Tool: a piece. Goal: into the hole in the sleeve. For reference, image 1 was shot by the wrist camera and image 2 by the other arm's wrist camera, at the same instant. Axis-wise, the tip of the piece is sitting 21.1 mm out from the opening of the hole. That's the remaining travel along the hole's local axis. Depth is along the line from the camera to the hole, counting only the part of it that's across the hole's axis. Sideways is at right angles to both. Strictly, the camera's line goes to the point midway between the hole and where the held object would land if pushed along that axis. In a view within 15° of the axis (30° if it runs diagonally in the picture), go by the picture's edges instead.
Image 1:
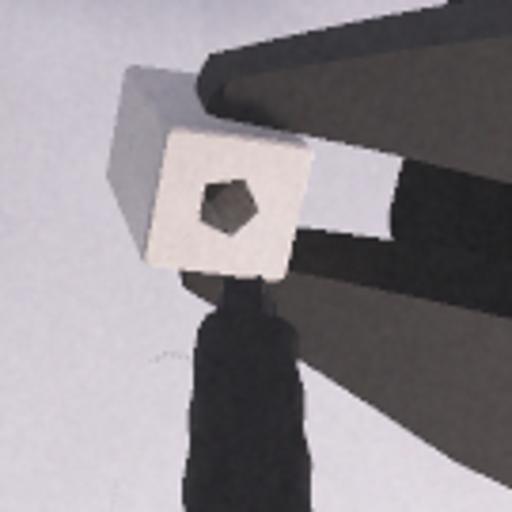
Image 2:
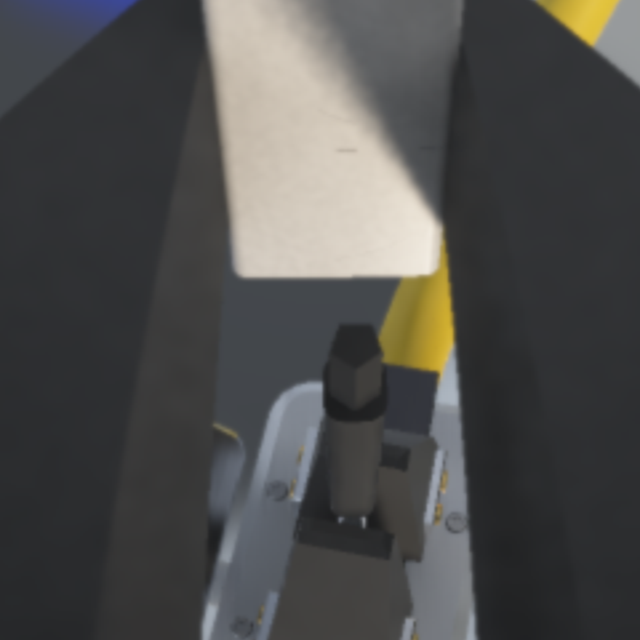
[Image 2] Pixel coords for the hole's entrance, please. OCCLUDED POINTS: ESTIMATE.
(335,206)
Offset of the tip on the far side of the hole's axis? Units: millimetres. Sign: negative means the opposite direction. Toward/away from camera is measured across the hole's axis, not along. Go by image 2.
3
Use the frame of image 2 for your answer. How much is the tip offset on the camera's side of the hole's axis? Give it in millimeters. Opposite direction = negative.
-3
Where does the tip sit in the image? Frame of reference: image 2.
(356,344)
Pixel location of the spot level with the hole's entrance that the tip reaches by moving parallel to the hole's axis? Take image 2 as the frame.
(358,184)
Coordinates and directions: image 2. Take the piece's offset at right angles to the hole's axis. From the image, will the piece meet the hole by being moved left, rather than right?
Yes
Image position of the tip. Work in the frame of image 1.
(245,300)
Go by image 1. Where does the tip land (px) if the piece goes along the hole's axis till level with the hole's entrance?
(199,220)
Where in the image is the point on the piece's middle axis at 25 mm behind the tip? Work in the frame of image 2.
(353,428)
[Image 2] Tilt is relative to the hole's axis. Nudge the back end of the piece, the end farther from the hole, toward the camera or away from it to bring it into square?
Toward the camera
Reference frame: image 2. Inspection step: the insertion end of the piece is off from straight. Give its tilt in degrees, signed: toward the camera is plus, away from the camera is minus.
12°
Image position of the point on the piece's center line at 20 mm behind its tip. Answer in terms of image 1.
(246,399)
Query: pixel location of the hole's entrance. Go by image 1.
(227,206)
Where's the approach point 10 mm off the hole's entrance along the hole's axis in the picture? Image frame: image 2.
(336,289)
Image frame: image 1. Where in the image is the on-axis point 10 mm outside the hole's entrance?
(249,240)
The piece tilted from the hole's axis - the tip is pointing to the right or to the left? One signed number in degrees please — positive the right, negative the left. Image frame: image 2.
0
